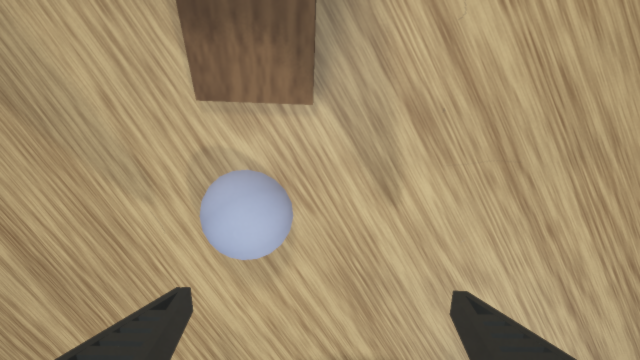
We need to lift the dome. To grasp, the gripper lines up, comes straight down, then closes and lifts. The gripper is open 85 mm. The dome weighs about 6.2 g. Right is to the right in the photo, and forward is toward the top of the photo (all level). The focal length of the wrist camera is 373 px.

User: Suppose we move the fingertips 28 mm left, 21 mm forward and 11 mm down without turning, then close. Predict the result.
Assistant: It slips out of the fingers as they lift.
